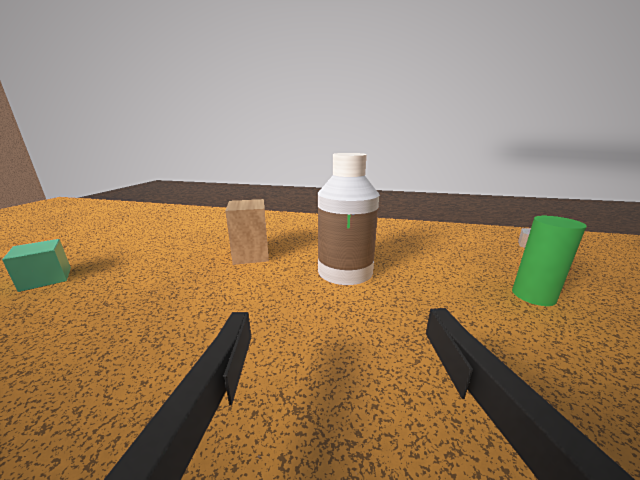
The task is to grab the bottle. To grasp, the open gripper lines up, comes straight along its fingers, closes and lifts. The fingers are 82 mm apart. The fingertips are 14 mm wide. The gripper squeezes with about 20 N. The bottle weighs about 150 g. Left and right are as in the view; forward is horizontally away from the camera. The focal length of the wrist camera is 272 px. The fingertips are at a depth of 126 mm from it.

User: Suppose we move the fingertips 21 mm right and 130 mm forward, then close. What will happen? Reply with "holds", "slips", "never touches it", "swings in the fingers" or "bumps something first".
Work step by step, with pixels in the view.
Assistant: Open fingertips: (308, 228) and (398, 227)
Their height above the table: 48 mm
Way in: clear.
The fingers overlap it by 20 mm from their tips.
Width at the pads: 51 mm
Once gripped, the pads press on it about 20° from head-on.
Weight: about 150 g
Center of mass: (346, 226)
The pads can hold that.
Answer: holds

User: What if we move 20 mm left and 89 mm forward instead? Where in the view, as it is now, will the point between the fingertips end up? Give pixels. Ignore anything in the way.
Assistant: (305, 246)
